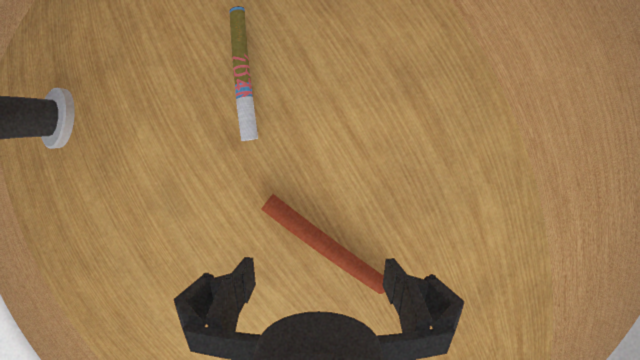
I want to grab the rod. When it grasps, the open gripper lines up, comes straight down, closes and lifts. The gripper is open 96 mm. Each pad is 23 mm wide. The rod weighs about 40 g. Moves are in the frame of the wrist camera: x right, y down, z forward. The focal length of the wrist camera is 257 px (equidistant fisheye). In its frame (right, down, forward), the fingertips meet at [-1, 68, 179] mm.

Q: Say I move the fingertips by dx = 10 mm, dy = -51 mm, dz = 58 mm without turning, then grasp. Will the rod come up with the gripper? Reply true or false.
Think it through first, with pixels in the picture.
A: Open fingertips: [278, 198] and [381, 198]
Their height above the table: 14 mm
Way in: a finger hits the rod at [274, 211].
Answer: false

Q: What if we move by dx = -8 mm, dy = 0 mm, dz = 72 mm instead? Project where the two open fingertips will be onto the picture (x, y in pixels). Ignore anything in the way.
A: [264, 246] and [359, 248]

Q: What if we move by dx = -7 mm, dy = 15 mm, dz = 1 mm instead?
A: [247, 288] and [373, 290]

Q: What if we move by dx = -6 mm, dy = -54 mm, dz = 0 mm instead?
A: [244, 198] and [378, 200]
